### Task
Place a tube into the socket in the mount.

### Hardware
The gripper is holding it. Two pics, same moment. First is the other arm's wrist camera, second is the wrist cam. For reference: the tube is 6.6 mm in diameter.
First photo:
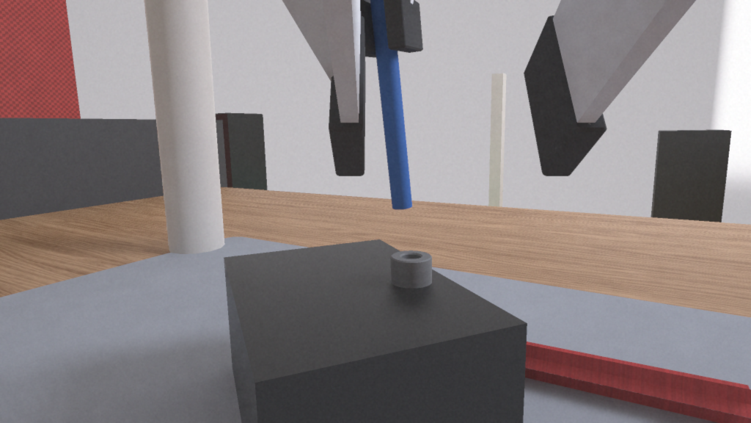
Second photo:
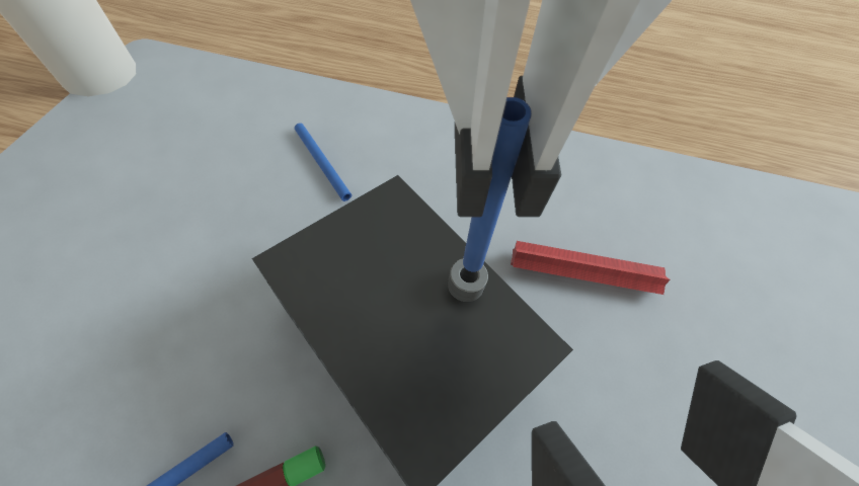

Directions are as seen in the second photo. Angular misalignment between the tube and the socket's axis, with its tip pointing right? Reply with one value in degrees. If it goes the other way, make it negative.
+1
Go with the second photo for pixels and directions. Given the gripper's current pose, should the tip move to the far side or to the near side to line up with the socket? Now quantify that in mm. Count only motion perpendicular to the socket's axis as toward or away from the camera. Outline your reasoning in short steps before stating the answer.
The second photo: tip at (472, 262), socket at (469, 274)
The first photo: tip at (402, 206), socket at (411, 255)
Let g be the gap along the axis, d the offset away from the second photo's camera, and s the offset to the right in the second photo
s ≈ -0.1 mm
In the second photo it looks 4.0 mm out along the axis: 0.48 g + 0.88 d = 4.0
In the first photo it looks 15.8 mm out along the axis: 0.96 g + 0.23 d - 0.15 s = 15.8
Solving: g = 17.7 mm, d = -5.1 mm
Answer: Far side, 5.1 mm
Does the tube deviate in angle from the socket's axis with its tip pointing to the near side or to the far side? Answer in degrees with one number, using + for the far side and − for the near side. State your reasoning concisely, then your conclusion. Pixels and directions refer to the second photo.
If it were straight, the tube would be seen about 30° from end-on
It's seen about 23° from end-on
Its top leans 30 - 23 = 7° to the near side, so its tip points to the far side
Answer: +7
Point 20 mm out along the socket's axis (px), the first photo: (410, 197)
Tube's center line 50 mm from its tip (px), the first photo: (386, 45)
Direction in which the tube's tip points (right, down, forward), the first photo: [0.11, 0.96, 0.25]
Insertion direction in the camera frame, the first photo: [0.02, 0.99, 0.17]
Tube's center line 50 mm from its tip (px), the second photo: (497, 169)
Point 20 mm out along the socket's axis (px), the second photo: (478, 245)
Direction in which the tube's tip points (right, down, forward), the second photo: [0.00, 0.43, 0.90]
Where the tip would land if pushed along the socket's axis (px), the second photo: (465, 286)
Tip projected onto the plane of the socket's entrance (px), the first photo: (402, 259)
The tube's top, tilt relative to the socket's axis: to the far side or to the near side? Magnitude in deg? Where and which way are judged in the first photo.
Near side, 5 deg
